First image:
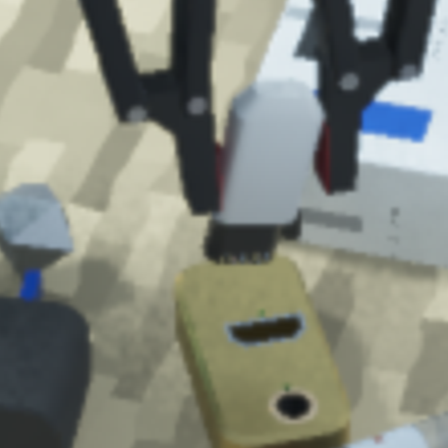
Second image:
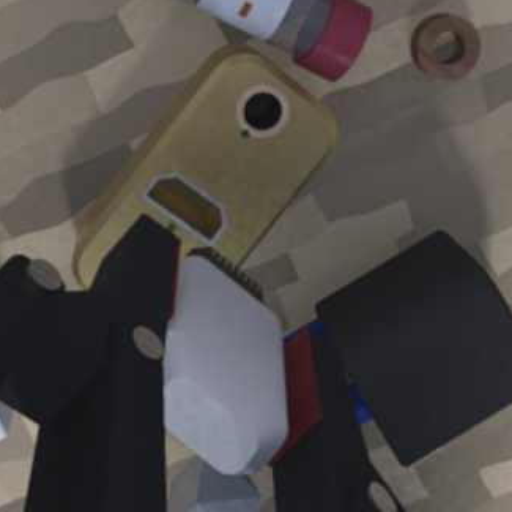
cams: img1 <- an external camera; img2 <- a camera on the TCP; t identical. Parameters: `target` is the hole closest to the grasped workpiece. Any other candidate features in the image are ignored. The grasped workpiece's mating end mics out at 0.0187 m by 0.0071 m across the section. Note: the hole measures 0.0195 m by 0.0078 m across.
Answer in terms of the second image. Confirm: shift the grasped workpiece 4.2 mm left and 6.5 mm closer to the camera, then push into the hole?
No. Tilt the grasped workpiece's rear end 8.2° right and 8.6° farther from the camera, pivoting on its tip. Then make that move, and guide it straight in.
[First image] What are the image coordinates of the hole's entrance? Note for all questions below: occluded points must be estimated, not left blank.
(267, 330)
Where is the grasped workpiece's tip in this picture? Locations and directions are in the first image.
(239, 256)
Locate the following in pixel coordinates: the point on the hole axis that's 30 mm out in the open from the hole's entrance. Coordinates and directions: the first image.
(268, 248)
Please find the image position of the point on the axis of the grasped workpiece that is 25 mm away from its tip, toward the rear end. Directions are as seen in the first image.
(258, 181)
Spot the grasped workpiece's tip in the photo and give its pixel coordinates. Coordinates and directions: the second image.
(225, 279)
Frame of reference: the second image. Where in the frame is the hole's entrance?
(188, 205)
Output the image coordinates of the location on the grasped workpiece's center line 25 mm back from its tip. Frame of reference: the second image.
(218, 331)
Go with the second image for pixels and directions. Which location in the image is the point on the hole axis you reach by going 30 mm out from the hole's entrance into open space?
(199, 259)
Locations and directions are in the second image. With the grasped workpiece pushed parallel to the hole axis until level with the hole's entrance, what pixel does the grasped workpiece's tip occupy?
(211, 226)
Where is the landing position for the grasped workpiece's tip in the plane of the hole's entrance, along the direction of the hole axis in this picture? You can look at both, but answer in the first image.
(238, 333)
